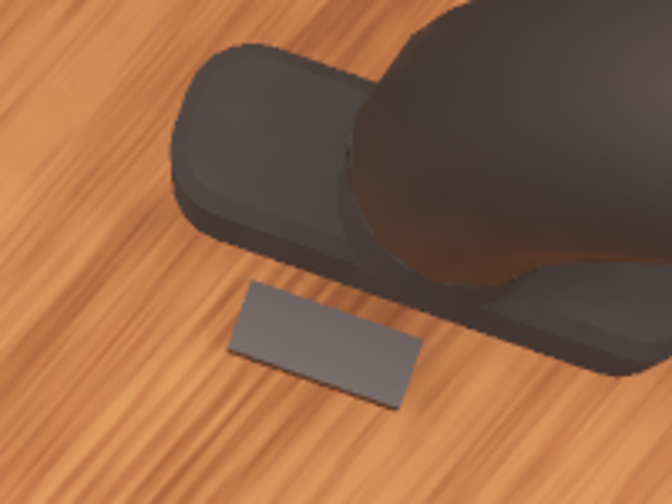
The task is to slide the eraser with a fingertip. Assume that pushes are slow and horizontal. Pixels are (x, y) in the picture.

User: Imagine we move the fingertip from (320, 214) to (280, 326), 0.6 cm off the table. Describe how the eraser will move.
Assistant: It slides, and turns counterclockwise by about 30° (seen from above).
